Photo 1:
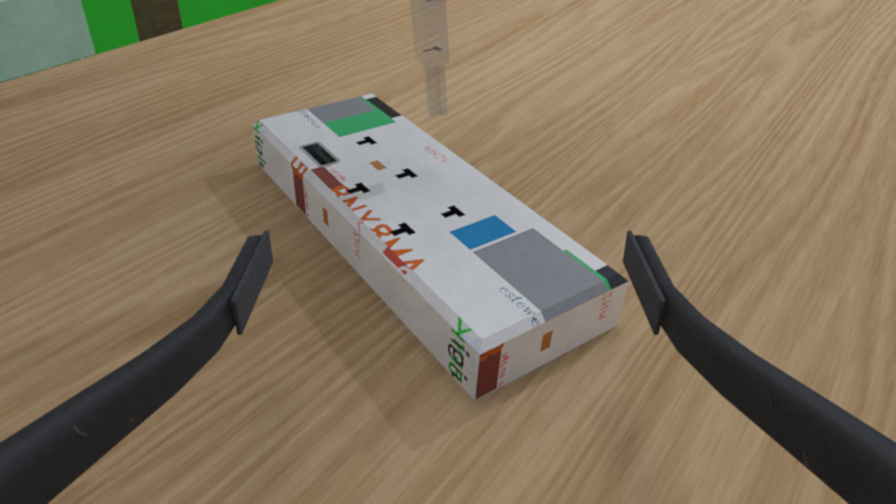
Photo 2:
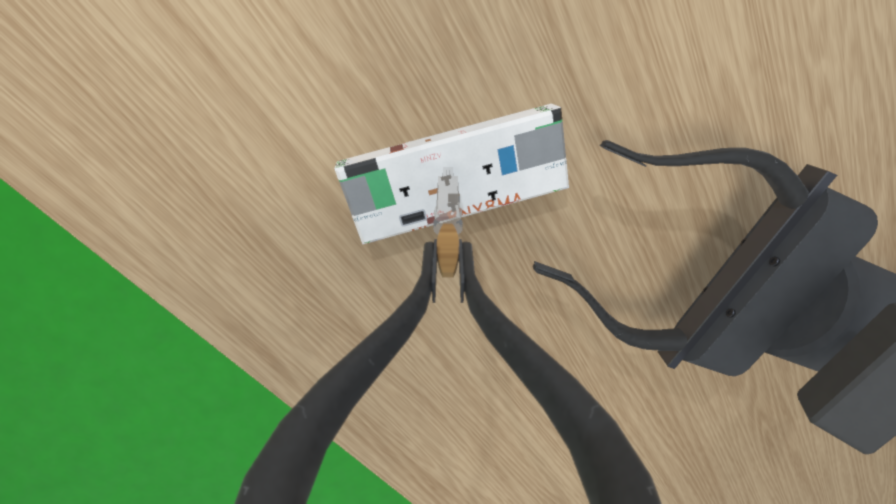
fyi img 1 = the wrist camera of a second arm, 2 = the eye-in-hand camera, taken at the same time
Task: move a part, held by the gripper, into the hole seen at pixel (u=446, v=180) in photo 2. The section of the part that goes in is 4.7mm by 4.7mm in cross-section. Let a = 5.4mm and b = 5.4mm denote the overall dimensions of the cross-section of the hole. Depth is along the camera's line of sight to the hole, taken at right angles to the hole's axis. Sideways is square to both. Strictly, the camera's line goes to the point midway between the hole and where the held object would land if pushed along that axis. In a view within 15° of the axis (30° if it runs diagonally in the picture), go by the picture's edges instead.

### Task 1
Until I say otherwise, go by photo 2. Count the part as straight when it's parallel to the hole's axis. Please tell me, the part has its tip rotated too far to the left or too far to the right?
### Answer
Too far to the right.

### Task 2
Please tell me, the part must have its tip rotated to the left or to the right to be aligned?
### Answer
To the left.

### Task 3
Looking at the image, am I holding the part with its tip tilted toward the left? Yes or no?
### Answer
No

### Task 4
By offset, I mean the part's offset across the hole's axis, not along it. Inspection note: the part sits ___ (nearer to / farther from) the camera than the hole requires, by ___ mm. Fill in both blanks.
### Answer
Nearer to, 9 mm

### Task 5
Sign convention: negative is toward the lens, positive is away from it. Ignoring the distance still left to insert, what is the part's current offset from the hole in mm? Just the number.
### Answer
-9

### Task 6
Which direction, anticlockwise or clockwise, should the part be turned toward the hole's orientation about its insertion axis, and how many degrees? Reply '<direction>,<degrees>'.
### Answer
anticlockwise,13

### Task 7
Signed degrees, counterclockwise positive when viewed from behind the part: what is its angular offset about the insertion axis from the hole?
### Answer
-13
